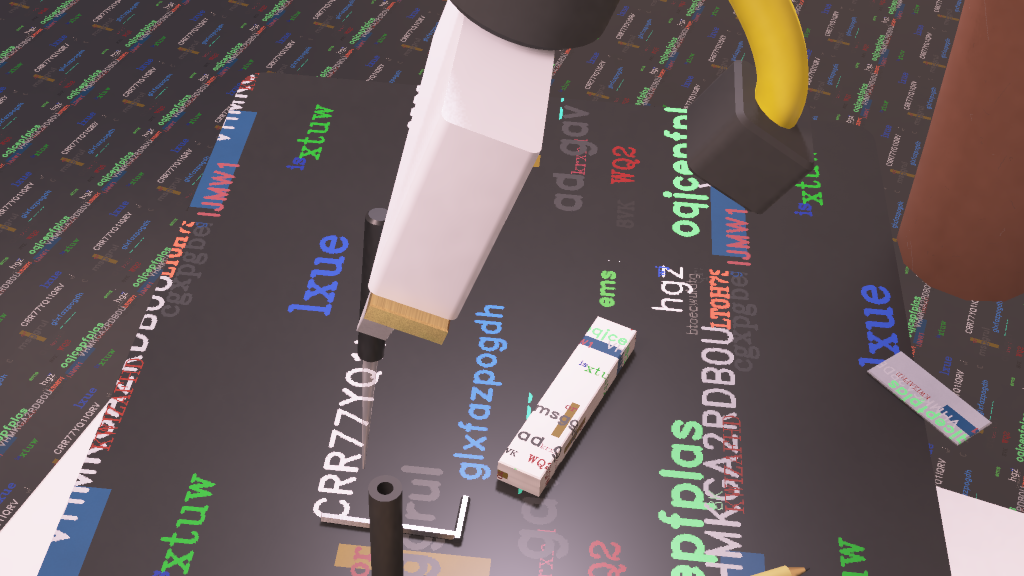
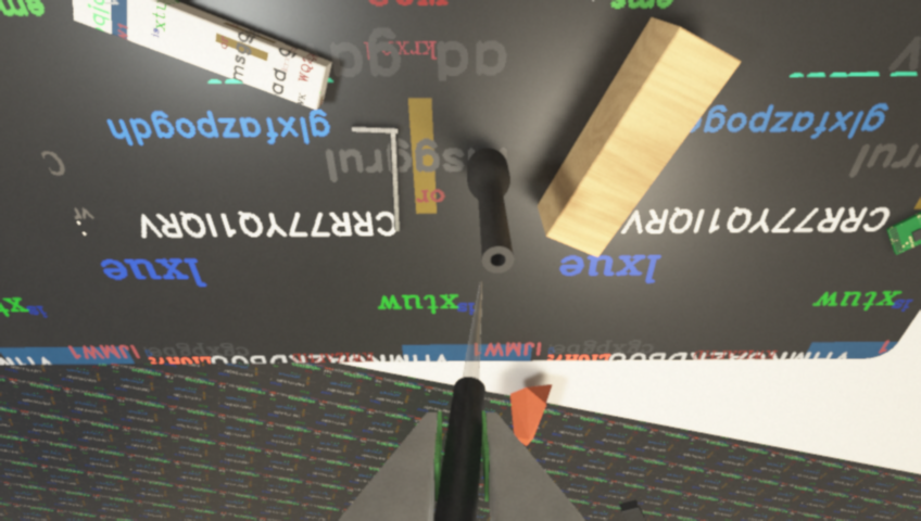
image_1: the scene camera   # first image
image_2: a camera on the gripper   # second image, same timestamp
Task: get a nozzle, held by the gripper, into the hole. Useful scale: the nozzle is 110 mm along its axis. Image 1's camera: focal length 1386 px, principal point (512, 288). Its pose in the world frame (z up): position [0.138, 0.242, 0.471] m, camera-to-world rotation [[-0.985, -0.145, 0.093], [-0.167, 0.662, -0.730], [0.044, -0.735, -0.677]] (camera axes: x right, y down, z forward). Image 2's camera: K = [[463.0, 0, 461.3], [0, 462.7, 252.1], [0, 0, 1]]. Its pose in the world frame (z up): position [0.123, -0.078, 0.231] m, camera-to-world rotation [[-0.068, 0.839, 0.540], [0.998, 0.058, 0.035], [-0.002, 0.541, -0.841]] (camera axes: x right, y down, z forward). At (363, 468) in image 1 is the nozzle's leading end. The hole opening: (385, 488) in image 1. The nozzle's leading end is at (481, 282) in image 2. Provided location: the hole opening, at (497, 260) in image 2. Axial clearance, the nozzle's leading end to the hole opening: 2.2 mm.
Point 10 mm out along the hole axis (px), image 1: (384, 469)
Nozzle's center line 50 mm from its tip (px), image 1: (370, 361)
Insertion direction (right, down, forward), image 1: [-0.04, 0.73, 0.68]
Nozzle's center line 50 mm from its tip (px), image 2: (470, 378)
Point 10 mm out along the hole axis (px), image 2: (499, 275)
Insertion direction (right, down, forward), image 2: [0.00, -0.54, 0.84]
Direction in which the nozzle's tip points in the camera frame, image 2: [0.10, -0.49, 0.87]
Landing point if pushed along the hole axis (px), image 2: (480, 279)
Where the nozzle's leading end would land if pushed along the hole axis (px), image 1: (363, 472)

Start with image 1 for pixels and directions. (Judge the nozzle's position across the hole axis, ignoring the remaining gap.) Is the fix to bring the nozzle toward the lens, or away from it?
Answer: Toward the lens, 7.8 mm.

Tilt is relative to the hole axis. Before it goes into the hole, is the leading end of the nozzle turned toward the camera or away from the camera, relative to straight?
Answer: toward

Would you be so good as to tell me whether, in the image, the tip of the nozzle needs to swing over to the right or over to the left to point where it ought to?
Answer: It needs to swing 4° over to the right.

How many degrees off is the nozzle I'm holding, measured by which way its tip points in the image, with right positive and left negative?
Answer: -4°

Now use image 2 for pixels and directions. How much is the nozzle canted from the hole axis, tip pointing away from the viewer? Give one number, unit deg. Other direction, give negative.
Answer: 4

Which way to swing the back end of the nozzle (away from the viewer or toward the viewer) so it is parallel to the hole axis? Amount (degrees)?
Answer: Away, 4°
